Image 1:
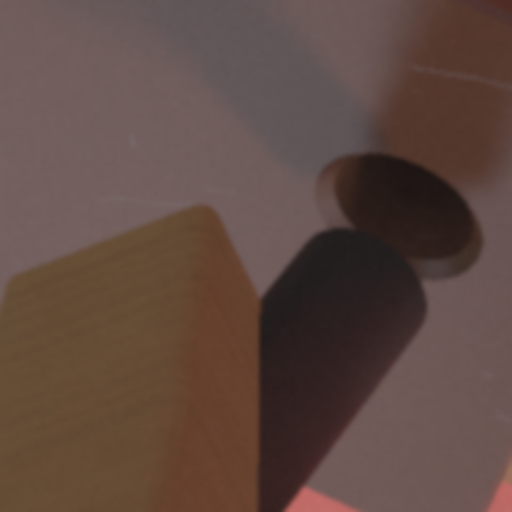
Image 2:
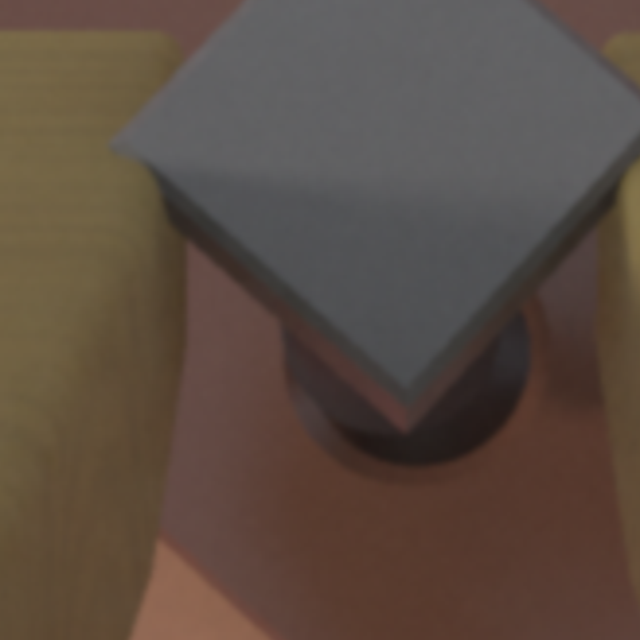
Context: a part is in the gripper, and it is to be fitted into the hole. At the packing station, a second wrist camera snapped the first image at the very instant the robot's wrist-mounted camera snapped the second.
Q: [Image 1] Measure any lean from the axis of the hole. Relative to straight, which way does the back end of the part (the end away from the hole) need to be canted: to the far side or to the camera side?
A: Far side
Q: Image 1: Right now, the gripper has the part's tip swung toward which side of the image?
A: Right
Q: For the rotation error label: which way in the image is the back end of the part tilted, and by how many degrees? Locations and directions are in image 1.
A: Left, 7.7°
